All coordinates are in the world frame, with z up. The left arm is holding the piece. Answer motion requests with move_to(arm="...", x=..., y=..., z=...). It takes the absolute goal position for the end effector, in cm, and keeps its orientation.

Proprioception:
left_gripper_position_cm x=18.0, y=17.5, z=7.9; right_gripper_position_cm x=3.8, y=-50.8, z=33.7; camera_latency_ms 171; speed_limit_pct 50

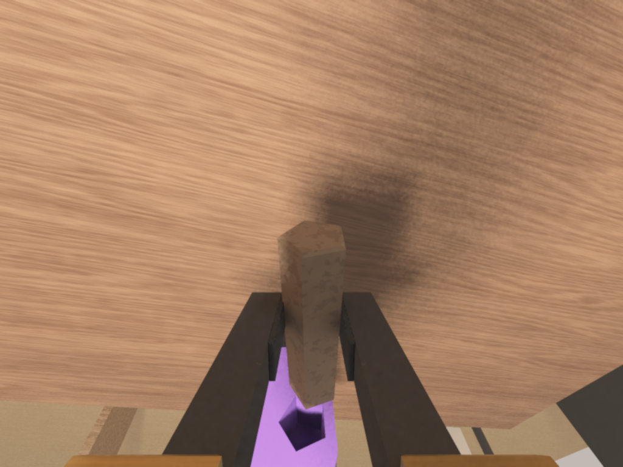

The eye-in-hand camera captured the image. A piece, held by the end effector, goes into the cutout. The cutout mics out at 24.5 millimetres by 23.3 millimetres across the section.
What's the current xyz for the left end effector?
x=18.0, y=17.5, z=7.9
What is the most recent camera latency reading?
171 ms
